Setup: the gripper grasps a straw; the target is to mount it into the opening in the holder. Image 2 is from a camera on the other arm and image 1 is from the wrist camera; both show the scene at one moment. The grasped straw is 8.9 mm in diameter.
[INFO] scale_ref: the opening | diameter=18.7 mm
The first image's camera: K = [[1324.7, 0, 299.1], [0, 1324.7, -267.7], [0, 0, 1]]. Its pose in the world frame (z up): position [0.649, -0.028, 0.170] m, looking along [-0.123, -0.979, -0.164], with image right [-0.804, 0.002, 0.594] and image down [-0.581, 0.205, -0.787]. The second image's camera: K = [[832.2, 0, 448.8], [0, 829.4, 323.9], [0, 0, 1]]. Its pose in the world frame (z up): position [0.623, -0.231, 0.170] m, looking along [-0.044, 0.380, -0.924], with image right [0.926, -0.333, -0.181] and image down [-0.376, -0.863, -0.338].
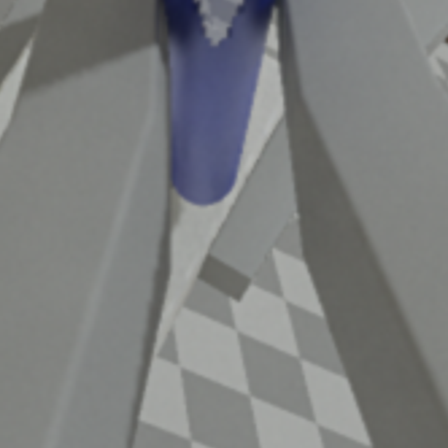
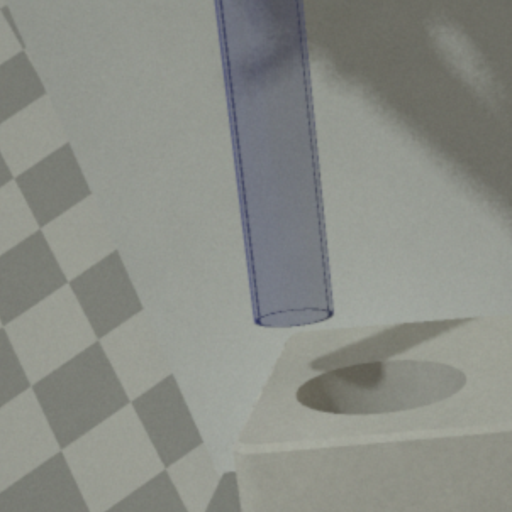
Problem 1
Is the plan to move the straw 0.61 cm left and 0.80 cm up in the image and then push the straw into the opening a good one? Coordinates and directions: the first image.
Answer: Yes. It's already straight, so go ahead.
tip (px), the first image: (204, 171)
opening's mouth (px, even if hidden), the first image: (161, 120)
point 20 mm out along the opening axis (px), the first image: (160, 87)
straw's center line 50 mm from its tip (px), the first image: (211, 85)
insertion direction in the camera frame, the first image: [-0.09, 0.46, 0.88]
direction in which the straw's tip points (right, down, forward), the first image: [-0.08, 0.46, 0.88]
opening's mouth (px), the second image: (381, 384)
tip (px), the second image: (294, 317)
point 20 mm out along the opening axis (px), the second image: (364, 202)
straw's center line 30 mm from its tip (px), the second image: (262, 36)
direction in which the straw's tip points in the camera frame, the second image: [0.06, 0.97, 0.24]
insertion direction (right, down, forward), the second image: [0.07, 0.97, 0.24]
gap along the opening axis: 0.74 cm
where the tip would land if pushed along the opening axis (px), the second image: (301, 380)
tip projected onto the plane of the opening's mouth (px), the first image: (203, 180)
